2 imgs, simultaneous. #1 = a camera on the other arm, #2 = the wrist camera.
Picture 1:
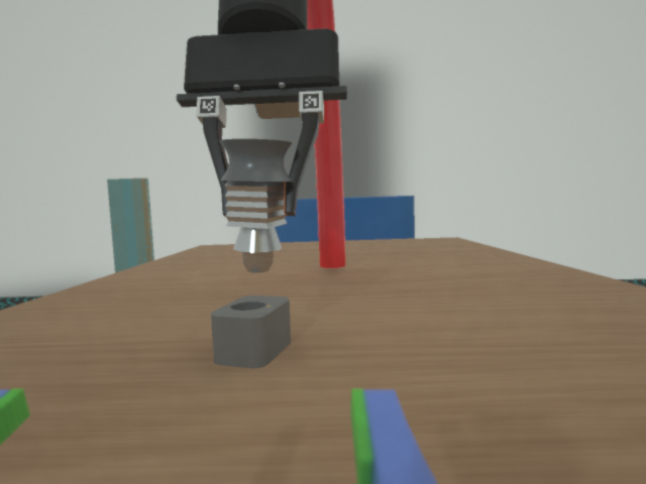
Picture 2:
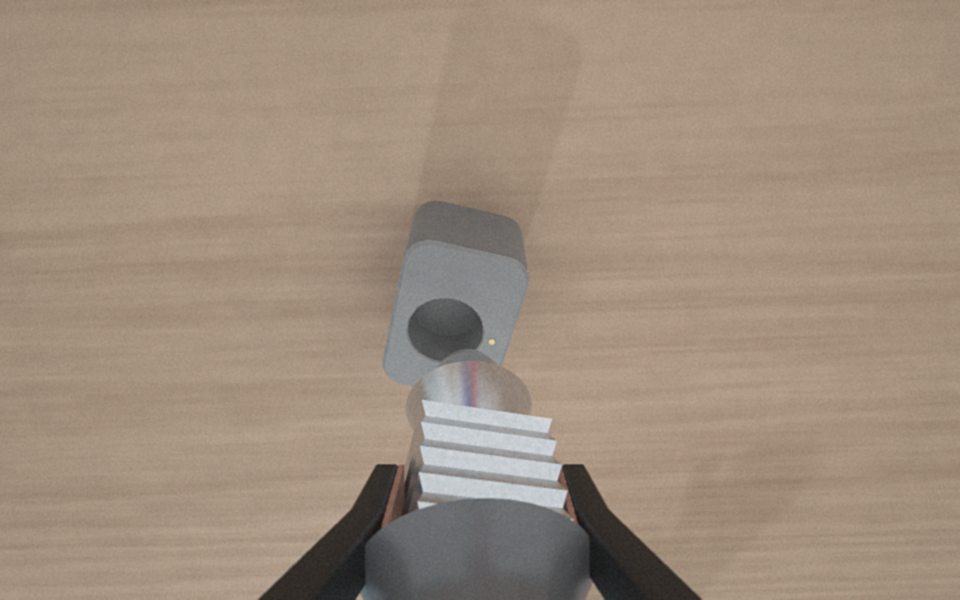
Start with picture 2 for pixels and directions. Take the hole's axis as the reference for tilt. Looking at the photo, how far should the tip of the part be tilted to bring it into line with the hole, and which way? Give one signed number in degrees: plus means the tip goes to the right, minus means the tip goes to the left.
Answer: 3°
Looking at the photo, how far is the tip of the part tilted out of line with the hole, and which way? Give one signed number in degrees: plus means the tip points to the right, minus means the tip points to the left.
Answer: -3°
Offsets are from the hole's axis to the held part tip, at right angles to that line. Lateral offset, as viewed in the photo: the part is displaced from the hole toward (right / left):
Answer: Right
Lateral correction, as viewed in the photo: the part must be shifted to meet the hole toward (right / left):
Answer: Left
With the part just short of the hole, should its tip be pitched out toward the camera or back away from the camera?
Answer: Back away from the camera
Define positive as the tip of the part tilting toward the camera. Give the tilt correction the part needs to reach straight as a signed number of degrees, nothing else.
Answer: -3
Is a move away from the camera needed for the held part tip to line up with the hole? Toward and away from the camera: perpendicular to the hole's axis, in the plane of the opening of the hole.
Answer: Yes
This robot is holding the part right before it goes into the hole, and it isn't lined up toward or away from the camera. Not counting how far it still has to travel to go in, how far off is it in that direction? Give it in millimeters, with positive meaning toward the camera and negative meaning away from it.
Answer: +3.7 mm
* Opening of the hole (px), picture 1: (248, 305)
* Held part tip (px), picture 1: (258, 270)
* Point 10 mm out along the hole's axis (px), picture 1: (247, 292)
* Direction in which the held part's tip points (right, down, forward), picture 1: [-0.02, 0.99, 0.16]
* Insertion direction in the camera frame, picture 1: [0.03, 0.99, 0.10]
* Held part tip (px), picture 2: (467, 369)
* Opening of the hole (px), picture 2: (445, 331)
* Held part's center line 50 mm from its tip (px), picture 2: (474, 513)
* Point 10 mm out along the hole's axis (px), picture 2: (444, 348)
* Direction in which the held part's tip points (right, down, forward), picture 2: [-0.05, -0.55, 0.83]
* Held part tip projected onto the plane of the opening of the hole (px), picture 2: (468, 324)
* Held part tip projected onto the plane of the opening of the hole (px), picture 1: (259, 304)
